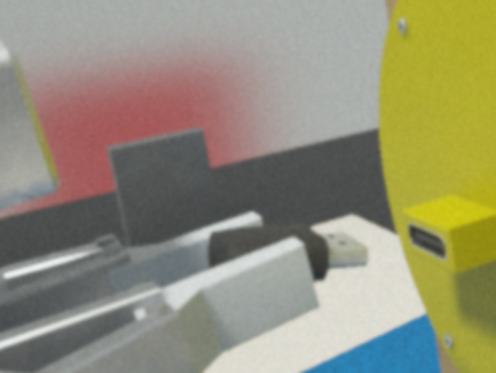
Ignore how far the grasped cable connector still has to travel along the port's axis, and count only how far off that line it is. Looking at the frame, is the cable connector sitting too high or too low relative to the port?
Too high
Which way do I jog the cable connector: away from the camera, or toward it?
toward
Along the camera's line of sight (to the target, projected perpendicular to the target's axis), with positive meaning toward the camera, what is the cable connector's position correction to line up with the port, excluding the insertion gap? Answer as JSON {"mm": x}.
{"mm": 12}
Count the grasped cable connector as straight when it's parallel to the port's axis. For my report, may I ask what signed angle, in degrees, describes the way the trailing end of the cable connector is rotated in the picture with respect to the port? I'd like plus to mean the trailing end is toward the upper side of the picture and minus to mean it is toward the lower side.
+13°
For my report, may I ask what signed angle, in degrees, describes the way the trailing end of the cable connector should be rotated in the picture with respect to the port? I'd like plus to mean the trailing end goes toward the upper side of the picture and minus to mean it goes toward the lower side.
-13°
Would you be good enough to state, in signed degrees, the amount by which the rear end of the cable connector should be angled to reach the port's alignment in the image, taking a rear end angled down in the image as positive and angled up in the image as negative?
+13°
